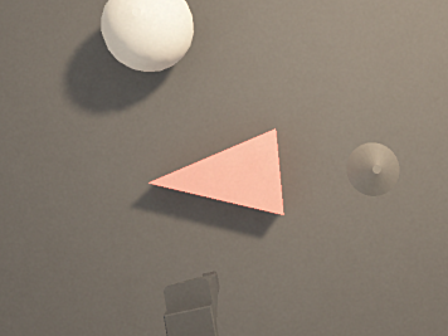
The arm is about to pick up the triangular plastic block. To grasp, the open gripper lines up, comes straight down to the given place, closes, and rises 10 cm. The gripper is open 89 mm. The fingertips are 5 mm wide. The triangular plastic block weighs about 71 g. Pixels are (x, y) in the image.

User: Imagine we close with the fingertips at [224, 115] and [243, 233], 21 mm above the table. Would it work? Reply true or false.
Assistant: true
